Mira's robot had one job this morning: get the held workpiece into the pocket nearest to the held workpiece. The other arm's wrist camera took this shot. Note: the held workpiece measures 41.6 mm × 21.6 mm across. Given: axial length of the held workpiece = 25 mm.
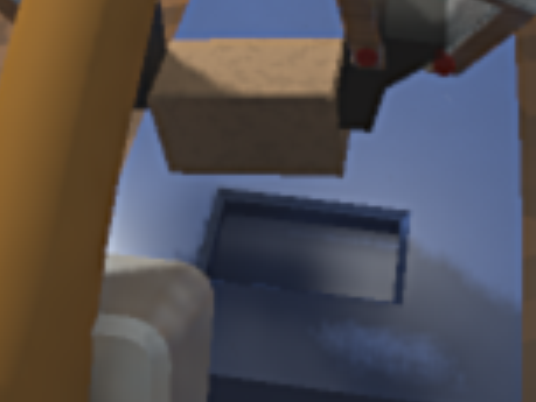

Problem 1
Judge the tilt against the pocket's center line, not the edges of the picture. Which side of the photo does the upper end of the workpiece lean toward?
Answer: The left.

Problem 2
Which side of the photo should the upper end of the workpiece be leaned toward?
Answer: The right.

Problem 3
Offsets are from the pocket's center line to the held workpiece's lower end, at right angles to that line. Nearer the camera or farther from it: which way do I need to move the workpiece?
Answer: Nearer the camera.

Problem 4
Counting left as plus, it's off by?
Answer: 10 mm
